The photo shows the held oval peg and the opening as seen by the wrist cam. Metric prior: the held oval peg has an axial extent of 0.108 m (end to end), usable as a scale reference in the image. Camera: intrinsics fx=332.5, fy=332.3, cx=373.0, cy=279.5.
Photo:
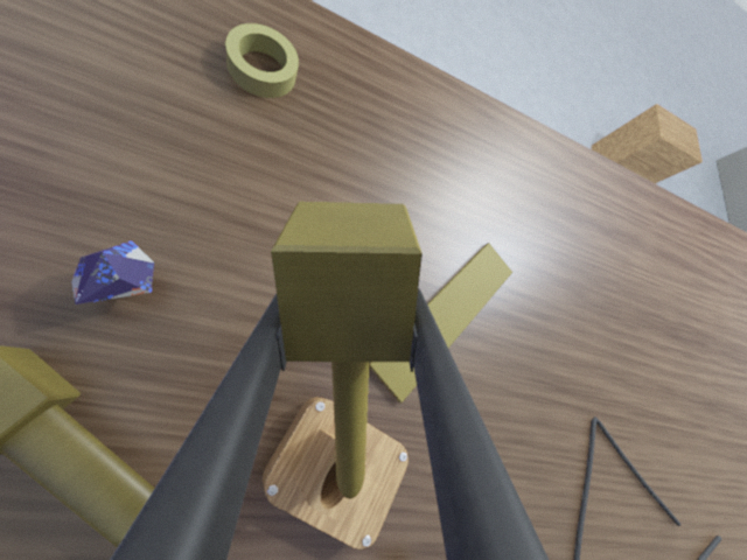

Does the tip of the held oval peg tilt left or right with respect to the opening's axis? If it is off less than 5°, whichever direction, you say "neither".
right
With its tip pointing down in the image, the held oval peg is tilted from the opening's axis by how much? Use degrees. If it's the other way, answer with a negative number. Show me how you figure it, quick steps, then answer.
Tip at [350, 469]
50 mm back along its center line: [350, 384]
If it were straight, that would be at [406, 517]
The difference has a component of 124.4 px up in the image
At about 3.58 px/mm, that's 124.4 / 3.58 = 34.7 mm
Its back end leans asin(34.7 / 50) = 44° that way, so its tip points down in the image
Final answer: 44
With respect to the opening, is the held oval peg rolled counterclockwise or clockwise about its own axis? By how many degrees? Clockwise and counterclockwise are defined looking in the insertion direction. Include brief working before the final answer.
Across its tip, its midline runs from [336, 469] to [365, 469]
Matched to the opening, that would run from [338, 464] to [364, 475]
So it's rolled about 22° counterclockwise
Final answer: counterclockwise, 22°
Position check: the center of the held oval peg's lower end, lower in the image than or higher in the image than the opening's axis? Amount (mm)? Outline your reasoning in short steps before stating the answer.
Tip at [350, 469], opening at [338, 480]
Gap along the axis ≈ 9.5 mm
Pushed straight in, it lands at [344, 464]
Its miss has a component of 15.7 px up in the image
Scale that way ≈ 2.58 px/mm
Offset = 15.7 / 2.58 = 6.1 mm
Final answer: higher, 6.1 mm
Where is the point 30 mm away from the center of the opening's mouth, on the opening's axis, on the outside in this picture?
[362, 505]
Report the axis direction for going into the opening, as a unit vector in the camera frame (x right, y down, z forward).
[-0.37, 0.25, 0.90]
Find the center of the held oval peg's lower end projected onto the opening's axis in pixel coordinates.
[345, 487]
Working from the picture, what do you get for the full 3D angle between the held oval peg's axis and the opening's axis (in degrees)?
47°
